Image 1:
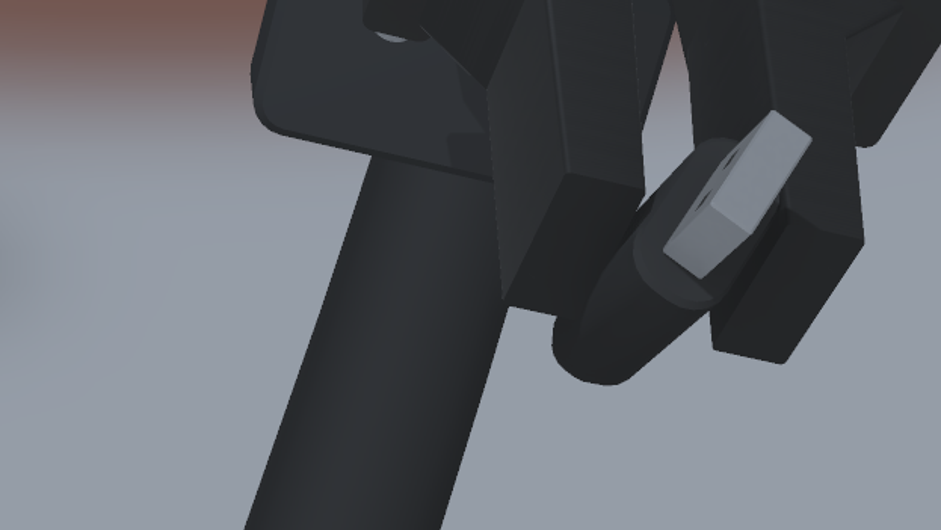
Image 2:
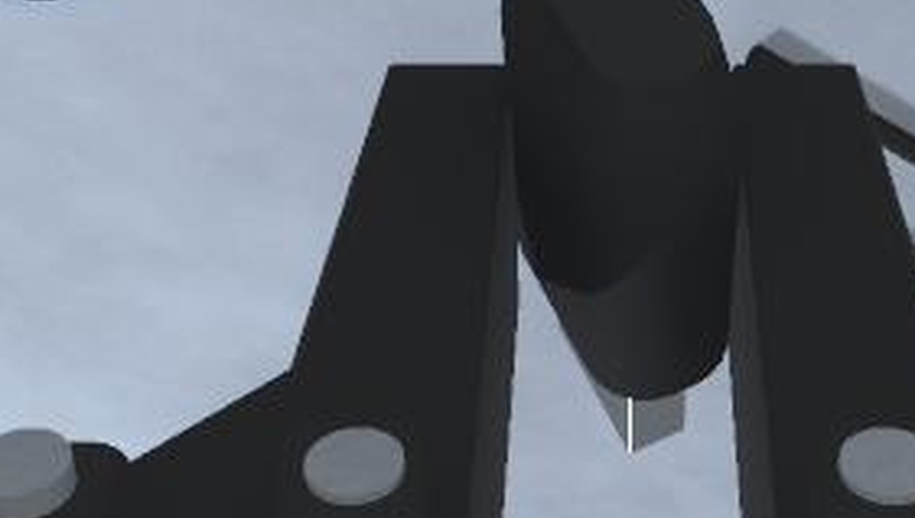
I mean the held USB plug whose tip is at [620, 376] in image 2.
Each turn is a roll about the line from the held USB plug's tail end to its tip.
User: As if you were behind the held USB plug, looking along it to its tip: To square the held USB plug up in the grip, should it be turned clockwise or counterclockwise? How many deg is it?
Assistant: 27 degrees clockwise
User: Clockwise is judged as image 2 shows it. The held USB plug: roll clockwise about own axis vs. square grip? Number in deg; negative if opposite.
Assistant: -27
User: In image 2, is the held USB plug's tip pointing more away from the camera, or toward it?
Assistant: away
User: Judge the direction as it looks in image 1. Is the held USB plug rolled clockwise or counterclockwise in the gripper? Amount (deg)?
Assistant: 27 degrees clockwise
